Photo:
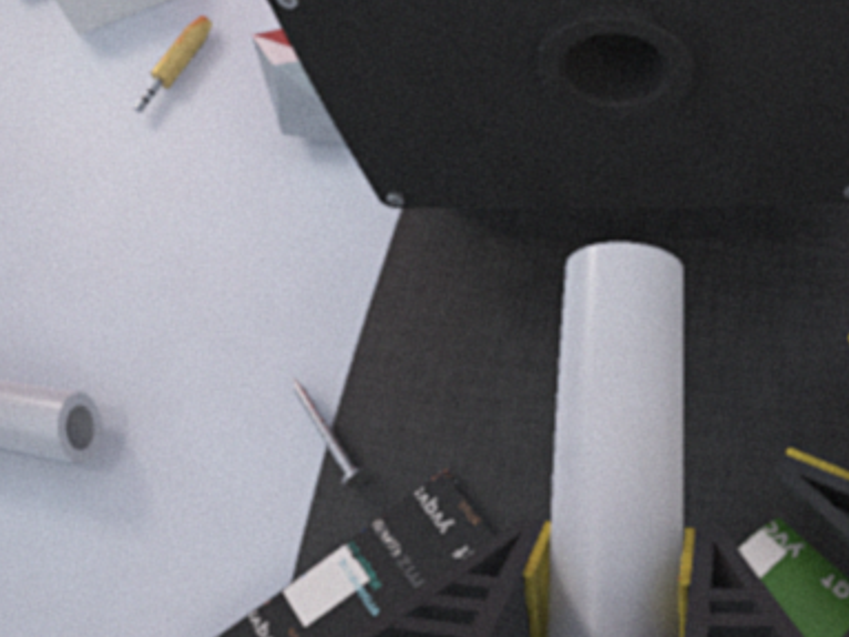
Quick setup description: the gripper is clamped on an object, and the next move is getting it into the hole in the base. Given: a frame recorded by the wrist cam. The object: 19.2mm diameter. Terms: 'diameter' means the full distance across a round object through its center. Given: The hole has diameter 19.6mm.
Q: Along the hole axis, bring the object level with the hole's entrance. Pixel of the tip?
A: (634, 89)
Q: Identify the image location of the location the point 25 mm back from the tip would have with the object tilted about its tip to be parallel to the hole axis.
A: (619, 413)
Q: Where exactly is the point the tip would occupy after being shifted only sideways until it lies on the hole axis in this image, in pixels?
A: (601, 254)
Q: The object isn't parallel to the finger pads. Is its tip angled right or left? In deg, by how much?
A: Left, 1°
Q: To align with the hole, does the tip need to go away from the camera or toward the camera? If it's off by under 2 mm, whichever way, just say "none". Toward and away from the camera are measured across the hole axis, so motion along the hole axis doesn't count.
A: Toward
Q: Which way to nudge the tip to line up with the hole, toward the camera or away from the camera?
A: Toward
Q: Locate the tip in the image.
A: (624, 269)
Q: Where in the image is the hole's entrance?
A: (615, 72)
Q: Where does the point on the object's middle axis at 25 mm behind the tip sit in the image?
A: (619, 415)
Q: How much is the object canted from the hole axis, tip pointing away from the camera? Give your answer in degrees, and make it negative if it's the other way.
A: -2
